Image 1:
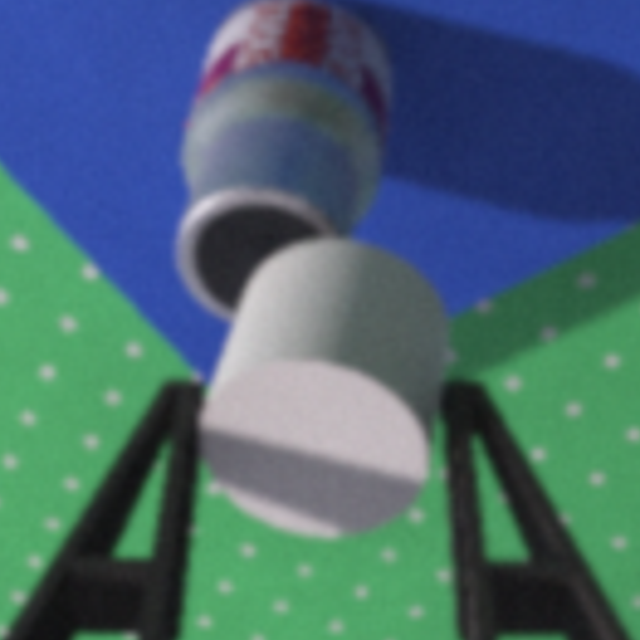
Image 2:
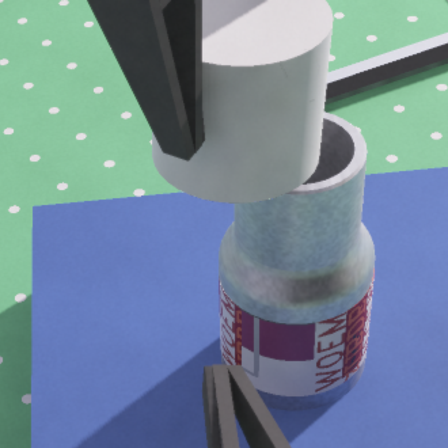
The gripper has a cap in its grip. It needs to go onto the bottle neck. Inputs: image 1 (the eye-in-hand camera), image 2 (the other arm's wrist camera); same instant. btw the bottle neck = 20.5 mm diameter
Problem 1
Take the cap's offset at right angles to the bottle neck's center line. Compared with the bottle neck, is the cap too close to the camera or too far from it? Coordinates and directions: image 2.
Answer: Too close
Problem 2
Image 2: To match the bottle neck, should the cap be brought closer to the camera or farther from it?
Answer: Farther
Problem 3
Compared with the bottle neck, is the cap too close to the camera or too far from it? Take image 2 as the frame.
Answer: Too close
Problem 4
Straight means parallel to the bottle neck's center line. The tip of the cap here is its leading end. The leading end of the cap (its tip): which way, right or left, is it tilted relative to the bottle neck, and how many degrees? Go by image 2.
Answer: Left, 3°
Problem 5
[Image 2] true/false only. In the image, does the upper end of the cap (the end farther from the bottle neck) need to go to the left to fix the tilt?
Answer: true
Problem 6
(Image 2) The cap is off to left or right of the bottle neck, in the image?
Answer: Left
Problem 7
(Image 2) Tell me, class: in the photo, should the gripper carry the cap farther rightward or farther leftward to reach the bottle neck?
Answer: It should carry it farther rightward.
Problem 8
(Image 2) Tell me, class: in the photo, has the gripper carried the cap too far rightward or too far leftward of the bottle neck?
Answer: It has carried it too far leftward.
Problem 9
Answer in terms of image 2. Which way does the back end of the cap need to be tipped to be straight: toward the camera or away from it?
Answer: The back end needs to be tipped toward the camera.
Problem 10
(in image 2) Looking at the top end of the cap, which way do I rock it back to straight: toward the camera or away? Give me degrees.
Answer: Toward the camera, 4°
